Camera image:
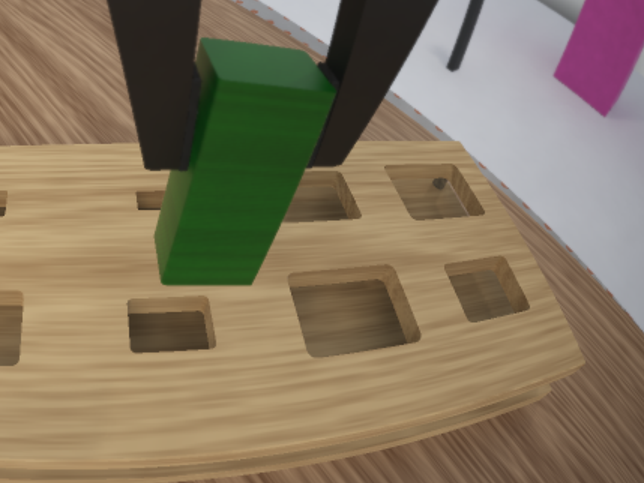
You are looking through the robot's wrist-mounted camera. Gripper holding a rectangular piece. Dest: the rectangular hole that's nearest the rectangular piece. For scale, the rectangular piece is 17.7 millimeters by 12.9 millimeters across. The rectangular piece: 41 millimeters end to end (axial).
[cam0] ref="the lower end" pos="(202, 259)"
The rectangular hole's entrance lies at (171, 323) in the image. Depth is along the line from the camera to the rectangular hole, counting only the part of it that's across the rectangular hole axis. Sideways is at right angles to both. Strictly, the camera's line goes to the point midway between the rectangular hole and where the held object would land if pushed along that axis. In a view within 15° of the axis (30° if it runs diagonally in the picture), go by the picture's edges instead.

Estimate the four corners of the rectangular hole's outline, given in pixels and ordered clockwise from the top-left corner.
(126, 298), (207, 295), (217, 348), (130, 353)
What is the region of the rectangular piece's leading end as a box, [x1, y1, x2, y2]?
[153, 233, 253, 286]
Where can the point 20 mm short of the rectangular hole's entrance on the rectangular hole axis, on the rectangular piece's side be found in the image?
(184, 270)
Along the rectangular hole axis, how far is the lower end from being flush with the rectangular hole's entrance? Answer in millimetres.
21.0 mm
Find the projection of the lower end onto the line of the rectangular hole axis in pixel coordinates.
(184, 267)
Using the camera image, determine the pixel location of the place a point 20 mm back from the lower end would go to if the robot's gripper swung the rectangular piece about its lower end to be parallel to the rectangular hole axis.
(221, 183)
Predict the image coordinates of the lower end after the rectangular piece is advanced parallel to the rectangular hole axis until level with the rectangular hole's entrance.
(186, 316)
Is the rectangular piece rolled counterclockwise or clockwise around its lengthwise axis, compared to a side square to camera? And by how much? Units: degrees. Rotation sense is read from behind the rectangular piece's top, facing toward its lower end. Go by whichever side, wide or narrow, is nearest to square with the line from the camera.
25.4° counterclockwise
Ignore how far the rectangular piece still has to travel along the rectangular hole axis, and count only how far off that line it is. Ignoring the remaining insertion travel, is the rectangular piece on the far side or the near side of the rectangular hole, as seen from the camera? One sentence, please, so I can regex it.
It is on the far side.
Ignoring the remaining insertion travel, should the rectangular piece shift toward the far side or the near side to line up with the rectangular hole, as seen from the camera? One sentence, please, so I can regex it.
It should shift toward the near side.
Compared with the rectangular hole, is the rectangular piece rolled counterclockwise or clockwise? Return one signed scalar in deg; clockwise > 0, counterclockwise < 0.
0.0
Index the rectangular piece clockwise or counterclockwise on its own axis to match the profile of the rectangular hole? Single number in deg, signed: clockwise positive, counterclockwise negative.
0.0
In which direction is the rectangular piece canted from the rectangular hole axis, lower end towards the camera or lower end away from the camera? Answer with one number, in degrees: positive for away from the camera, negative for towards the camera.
-5.4
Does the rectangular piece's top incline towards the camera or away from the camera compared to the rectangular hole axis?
Away
